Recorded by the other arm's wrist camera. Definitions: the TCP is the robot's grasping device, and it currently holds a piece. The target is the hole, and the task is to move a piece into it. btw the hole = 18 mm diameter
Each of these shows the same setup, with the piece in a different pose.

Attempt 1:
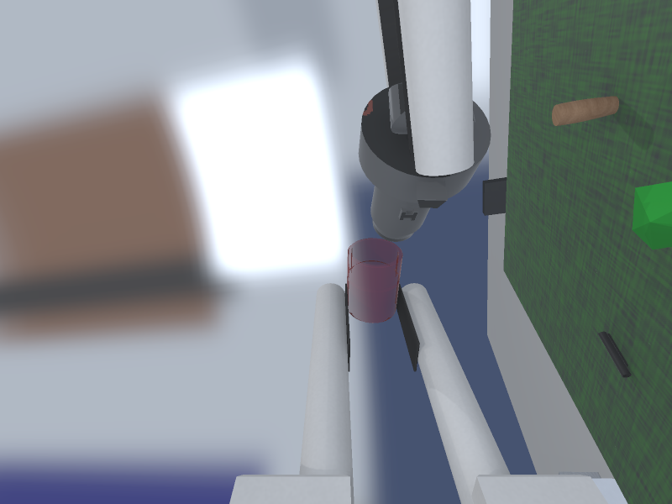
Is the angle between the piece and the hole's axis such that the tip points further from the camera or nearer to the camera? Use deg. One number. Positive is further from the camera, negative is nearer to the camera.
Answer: 31.8
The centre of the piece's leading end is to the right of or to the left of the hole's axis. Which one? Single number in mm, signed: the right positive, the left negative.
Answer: 5.9
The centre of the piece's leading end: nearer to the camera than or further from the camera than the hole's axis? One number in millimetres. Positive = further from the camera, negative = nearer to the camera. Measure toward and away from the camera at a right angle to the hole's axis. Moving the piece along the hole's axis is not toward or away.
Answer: 2.2
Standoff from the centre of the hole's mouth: 10.6 mm

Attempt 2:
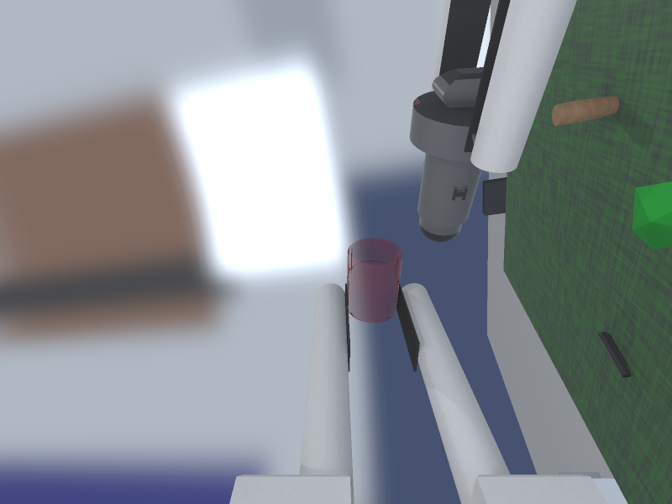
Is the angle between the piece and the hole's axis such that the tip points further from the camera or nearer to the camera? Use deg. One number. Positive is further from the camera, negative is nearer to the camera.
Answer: 10.4
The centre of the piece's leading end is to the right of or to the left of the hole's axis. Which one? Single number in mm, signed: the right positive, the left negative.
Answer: 22.8
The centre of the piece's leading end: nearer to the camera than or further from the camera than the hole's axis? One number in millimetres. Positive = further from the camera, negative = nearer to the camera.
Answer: 14.2
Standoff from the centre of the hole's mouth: 4.3 mm

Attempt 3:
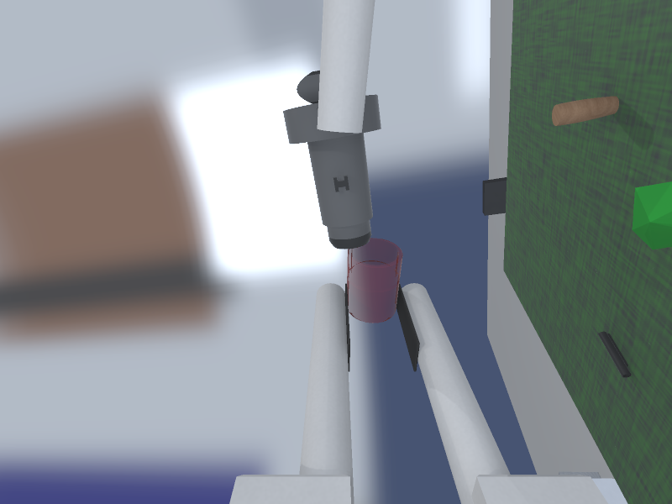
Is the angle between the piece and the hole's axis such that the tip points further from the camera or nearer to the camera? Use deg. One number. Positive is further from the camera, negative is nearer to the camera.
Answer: -10.9
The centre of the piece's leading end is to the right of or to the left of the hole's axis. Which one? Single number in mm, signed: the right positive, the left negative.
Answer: -9.2
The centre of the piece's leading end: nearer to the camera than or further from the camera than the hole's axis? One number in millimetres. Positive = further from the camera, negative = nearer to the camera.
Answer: -1.2
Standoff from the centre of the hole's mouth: 4.2 mm

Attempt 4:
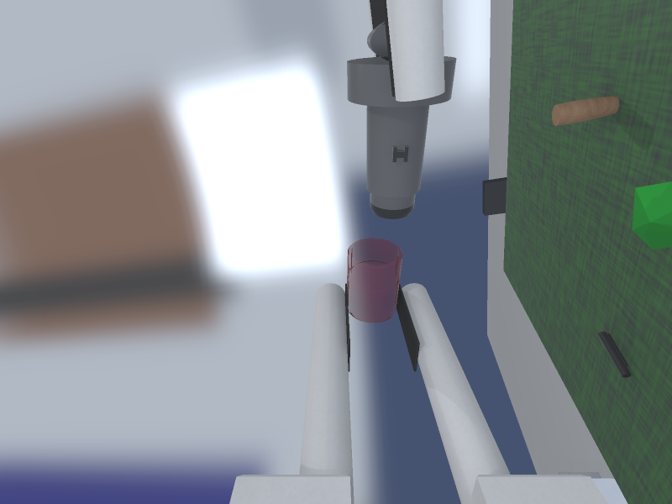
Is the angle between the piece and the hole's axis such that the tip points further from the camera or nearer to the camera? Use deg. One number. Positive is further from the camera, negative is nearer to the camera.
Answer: 0.7
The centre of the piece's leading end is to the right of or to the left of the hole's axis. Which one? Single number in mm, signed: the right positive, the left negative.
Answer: 4.8
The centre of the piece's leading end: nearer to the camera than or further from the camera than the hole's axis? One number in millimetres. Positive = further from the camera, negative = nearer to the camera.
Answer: 4.3
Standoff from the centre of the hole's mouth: 15.4 mm
